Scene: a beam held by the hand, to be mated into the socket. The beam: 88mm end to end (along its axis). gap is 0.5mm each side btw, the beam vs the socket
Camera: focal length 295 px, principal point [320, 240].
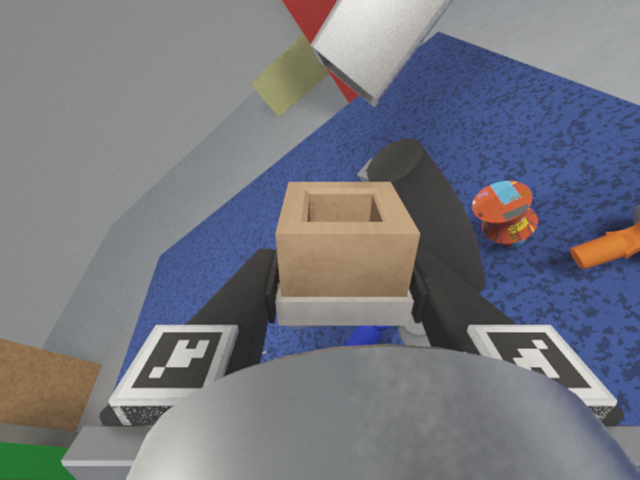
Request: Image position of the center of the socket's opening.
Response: [343, 203]
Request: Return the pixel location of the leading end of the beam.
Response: [346, 79]
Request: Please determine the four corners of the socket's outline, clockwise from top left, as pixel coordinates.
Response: [309, 190], [372, 190], [384, 219], [306, 219]
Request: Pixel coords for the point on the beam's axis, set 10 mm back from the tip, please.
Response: [371, 42]
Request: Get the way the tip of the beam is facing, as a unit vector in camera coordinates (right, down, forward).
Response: [-0.59, 0.73, 0.35]
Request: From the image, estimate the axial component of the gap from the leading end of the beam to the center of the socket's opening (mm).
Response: 32.4
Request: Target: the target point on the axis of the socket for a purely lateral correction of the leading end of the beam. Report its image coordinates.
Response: [348, 81]
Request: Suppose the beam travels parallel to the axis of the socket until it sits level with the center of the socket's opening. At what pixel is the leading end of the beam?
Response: [341, 196]
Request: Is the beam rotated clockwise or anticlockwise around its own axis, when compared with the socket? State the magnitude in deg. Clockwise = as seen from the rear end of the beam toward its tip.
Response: 10.5° clockwise
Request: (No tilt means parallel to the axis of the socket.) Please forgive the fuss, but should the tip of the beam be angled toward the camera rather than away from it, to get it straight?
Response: No
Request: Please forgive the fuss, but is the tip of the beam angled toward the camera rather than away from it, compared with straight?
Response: Yes
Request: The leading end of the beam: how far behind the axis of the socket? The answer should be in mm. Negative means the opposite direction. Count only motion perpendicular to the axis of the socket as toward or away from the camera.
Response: 5.7
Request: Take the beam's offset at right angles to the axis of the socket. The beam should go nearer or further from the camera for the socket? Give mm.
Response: Nearer, 5.7 mm.
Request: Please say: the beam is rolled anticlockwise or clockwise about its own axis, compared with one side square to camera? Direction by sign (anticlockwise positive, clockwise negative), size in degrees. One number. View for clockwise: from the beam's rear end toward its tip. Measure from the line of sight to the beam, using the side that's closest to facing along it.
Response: -6.7
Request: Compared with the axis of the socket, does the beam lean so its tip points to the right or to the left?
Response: left
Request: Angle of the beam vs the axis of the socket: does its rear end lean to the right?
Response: yes
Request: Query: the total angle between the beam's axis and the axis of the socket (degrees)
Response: 36.5
